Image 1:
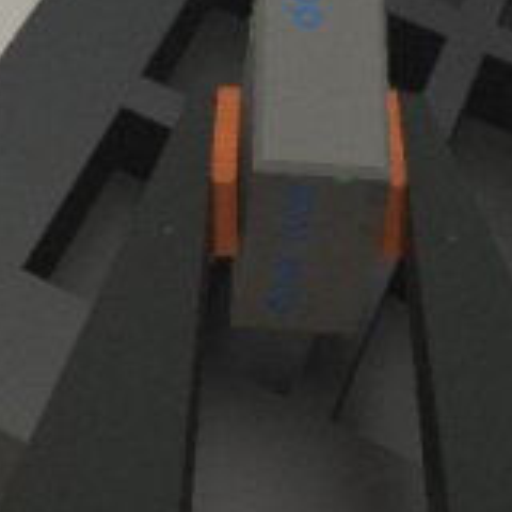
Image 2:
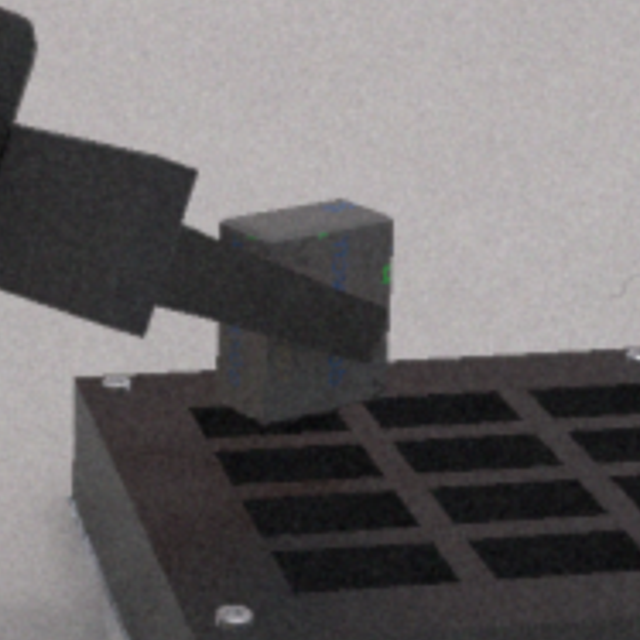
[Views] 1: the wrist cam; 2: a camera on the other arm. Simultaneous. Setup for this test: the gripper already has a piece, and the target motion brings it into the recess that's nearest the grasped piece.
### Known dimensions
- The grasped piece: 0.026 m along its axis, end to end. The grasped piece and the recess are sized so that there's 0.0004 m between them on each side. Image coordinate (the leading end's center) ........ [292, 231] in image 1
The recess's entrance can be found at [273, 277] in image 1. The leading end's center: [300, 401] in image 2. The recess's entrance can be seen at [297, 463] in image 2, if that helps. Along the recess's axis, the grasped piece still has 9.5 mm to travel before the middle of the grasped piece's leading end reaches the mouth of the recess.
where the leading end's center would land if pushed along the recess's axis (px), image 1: [280, 282]
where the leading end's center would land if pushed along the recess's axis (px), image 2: [298, 466]
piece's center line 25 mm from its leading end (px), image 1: [321, 72]
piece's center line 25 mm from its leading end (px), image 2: [307, 223]
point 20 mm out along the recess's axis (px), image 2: [303, 326]
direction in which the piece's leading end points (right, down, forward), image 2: [0.00, 0.96, 0.30]
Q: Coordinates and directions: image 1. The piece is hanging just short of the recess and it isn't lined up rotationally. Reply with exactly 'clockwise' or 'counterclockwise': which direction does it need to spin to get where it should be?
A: clockwise
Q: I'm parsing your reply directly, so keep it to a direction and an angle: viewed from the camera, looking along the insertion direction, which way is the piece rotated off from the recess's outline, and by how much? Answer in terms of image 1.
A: counterclockwise 23°
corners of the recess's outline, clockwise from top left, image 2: [212, 451], [360, 442], [385, 476], [232, 485]
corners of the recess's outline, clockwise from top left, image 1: [261, 168], [368, 217], [286, 399], [171, 342]
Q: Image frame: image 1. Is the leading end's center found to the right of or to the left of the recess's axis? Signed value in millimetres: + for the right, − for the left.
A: +0.8
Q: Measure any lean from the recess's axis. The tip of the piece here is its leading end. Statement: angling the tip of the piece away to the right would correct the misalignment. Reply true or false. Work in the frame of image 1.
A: false
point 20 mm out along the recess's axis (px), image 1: [299, 165]
